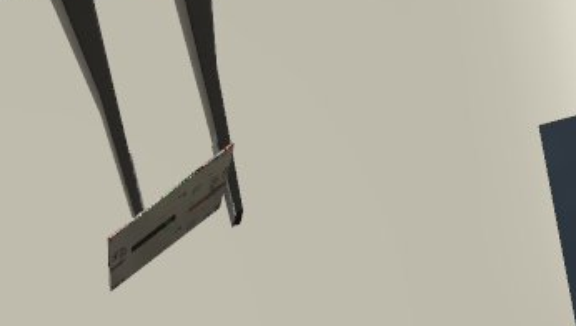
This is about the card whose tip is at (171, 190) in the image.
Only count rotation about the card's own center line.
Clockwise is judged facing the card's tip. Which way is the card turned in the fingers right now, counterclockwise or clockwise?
counterclockwise
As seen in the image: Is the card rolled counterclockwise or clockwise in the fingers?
counterclockwise
